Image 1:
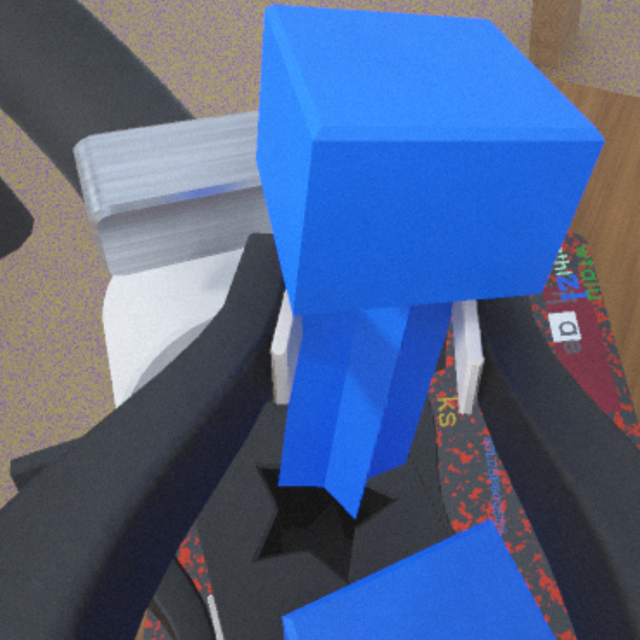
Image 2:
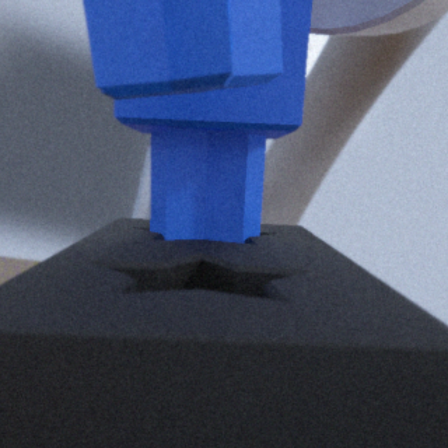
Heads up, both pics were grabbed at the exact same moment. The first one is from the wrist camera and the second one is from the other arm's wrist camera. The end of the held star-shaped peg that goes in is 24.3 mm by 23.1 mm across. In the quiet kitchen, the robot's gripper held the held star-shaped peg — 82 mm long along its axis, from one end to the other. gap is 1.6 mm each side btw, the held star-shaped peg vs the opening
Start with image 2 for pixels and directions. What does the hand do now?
Tilt the held star-shaped peg's back end 8.0° to the right and 5.2° away from the viewer, pivoting on its leading end. Roll it 9.2° anticlockwise, as seen from its back end. Move the held star-shaped peg 2.8 mm to the right and 1.7 mm toward the viewer. Then slide it straight in.
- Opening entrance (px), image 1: [320, 504]
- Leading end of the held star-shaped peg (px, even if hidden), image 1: [338, 458]
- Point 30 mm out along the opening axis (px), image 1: [322, 438]
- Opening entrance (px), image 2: [199, 273]
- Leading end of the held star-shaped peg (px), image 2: [184, 92]
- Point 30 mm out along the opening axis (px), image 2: [209, 22]
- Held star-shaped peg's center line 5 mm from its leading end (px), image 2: [179, 47]
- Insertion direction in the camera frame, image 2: [-0.04, 0.95, 0.30]
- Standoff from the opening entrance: 22.5 mm
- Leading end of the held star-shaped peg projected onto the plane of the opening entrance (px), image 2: [179, 270]
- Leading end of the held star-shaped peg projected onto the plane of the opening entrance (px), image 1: [335, 505]
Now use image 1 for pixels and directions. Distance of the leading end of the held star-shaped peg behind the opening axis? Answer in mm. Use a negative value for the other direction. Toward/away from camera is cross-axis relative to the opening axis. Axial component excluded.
-0.3
